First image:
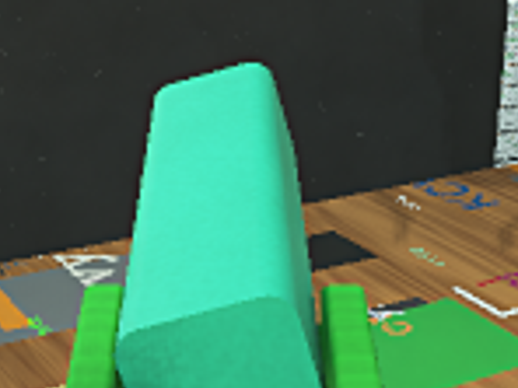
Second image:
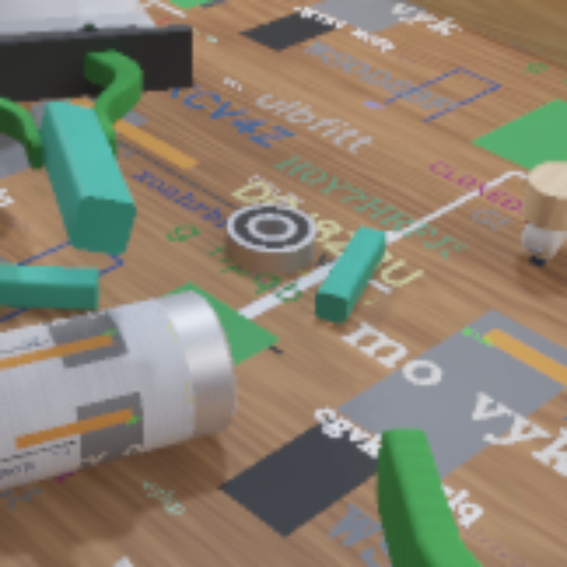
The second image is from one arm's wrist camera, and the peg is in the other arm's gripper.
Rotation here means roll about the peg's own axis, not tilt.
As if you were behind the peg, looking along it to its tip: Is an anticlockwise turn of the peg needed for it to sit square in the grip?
no
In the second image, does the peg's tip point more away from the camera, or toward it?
toward
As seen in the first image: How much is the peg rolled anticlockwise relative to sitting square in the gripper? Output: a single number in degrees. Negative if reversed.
17
